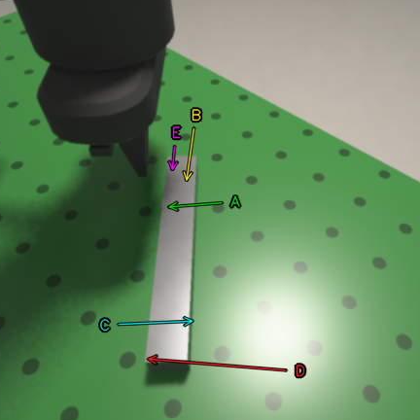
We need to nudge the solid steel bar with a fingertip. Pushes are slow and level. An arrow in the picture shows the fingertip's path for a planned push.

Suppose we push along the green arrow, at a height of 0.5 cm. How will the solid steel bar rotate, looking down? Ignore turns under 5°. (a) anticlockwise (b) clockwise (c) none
a

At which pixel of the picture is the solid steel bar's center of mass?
(177, 247)

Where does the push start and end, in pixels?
From (222, 202) to (169, 206)
